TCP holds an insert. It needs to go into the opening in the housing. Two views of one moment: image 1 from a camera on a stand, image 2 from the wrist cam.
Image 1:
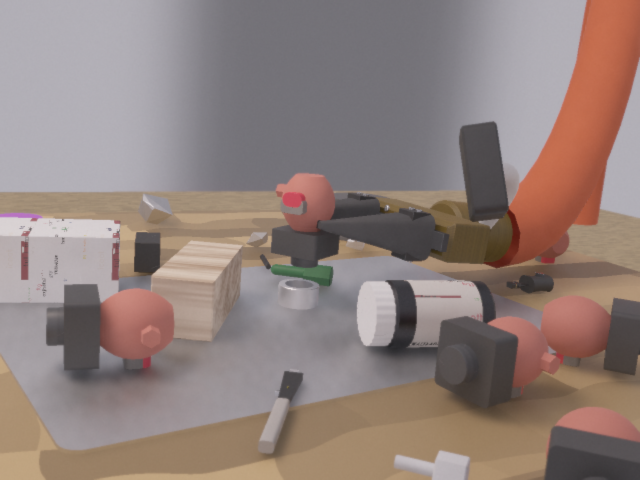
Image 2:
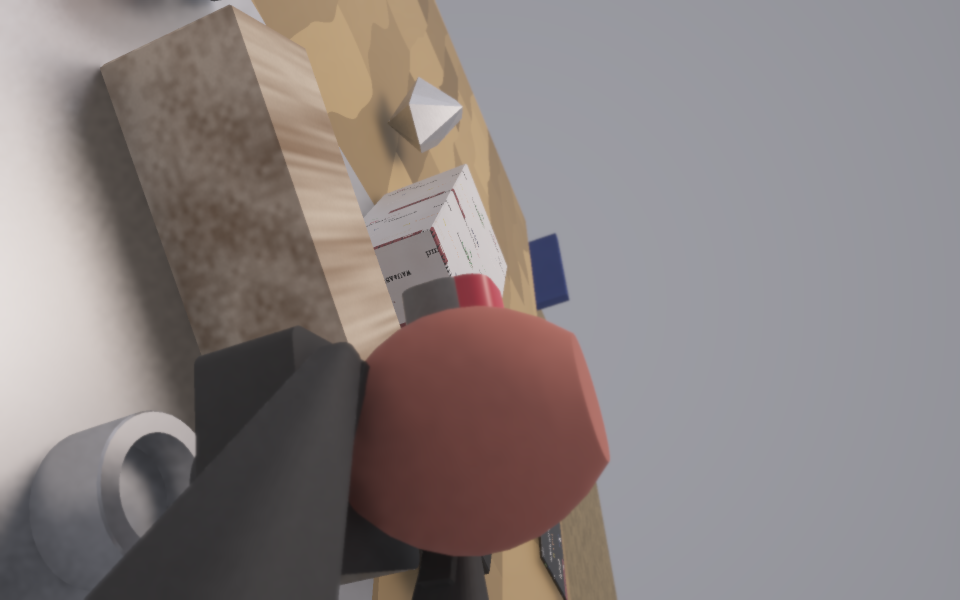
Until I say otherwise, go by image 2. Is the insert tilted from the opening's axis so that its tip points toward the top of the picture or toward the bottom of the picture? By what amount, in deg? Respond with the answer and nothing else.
Up, 1 deg

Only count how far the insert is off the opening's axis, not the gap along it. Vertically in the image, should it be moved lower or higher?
Higher

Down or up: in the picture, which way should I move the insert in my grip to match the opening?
up

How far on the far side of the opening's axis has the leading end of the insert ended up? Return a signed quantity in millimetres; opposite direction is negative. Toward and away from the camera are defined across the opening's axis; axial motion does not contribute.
-2
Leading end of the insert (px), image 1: (304, 264)
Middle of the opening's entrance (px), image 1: (299, 284)
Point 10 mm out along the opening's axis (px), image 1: (300, 270)
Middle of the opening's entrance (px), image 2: (164, 488)
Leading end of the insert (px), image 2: (227, 490)
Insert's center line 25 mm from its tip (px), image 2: (355, 457)
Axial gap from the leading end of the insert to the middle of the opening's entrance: 14 mm
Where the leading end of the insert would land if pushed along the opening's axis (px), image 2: (161, 509)
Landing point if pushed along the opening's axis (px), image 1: (302, 283)

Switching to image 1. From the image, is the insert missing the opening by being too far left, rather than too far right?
No

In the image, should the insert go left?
Yes
